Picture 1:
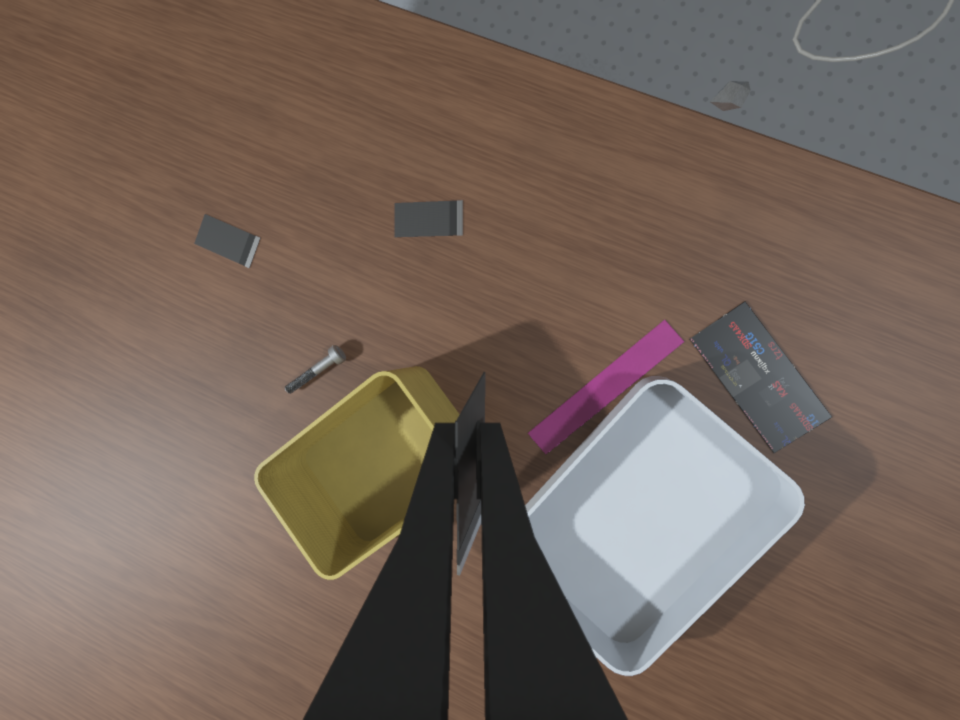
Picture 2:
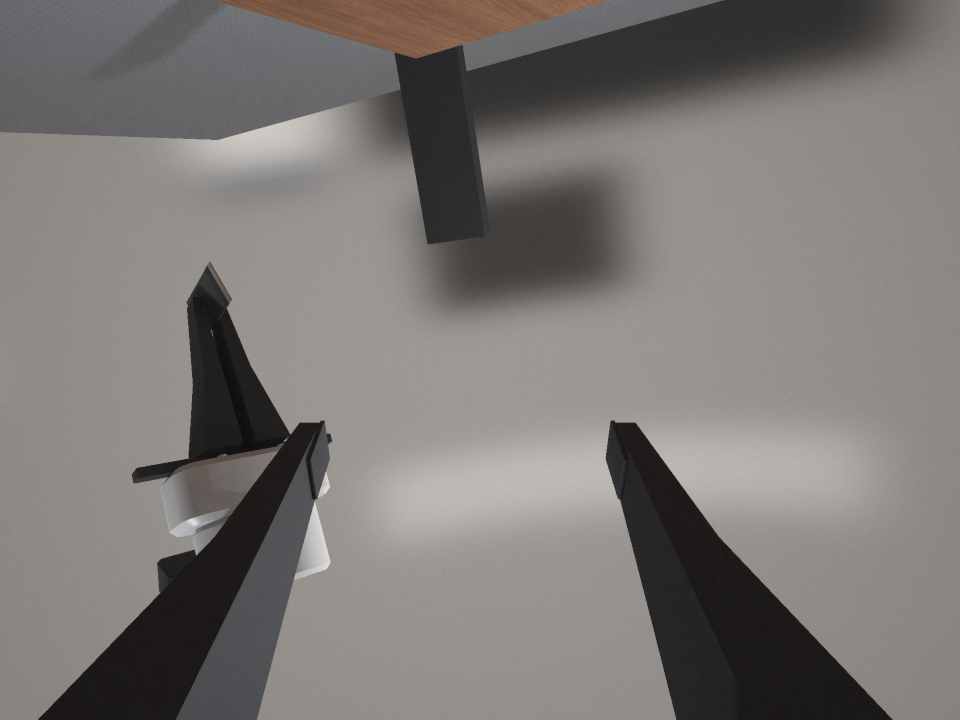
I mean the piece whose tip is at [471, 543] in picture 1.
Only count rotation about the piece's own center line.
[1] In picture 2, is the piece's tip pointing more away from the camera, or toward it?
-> Toward
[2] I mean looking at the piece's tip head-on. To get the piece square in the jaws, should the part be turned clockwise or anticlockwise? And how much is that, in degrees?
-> 17 degrees clockwise
